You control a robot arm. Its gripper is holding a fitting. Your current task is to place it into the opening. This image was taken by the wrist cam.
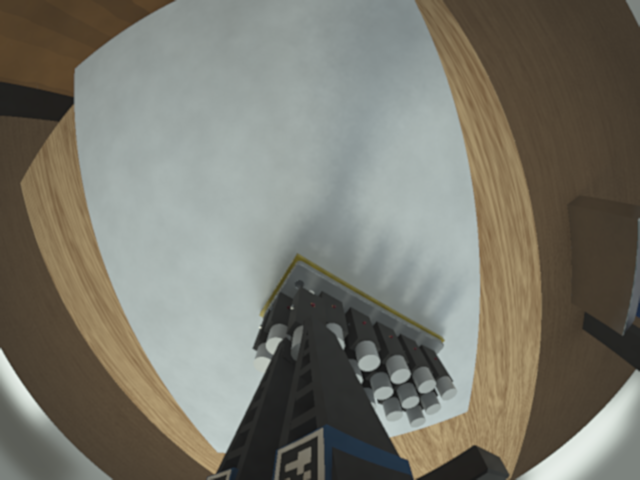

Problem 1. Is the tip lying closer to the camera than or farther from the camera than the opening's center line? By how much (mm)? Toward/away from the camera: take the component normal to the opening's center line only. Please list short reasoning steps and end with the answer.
Tip at (309, 294), opening at (299, 284)
Gap along the axis ≈ 18.4 mm
Pushed straight in, it lands at (310, 284)
Its miss has a component of 1.3 px closer to the camera
Scale that way ≈ 1.18 px/mm
Offset = 1.3 / 1.18 = 1.1 mm
=> closer, 1.1 mm
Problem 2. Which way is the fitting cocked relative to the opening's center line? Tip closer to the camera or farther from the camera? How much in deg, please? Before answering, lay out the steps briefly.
If it were straight, the fitting would be seen about 25° from end-on
It's seen about 26° from end-on
Its tail end leans 26 - 25 = 1° farther from the camera, so its tip points closer to the camera
=> closer, 1°
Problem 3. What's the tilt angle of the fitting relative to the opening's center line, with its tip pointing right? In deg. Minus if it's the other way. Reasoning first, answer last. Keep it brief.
Tip at (309, 294)
30 mm back along its center line: (307, 315)
If it were straight, that would be at (308, 315)
The difference has a component of 0.1 px left
At about 1.67 px/mm, that's 0.1 / 1.67 = 0.1 mm
Its tail end leans asin(0.1 / 30) = 0° that way
=> 0
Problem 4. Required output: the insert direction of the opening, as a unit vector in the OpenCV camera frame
[0.00, -0.23, 0.97]
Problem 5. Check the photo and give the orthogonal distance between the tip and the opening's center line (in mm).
8.5 mm
